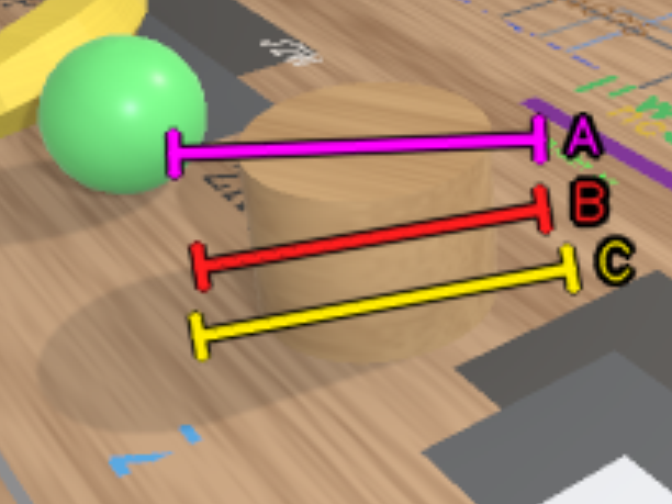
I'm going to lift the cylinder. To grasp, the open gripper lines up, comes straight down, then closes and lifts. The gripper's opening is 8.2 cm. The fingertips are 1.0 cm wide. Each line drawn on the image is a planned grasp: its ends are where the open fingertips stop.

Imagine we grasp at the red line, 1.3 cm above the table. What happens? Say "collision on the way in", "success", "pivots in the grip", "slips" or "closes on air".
success
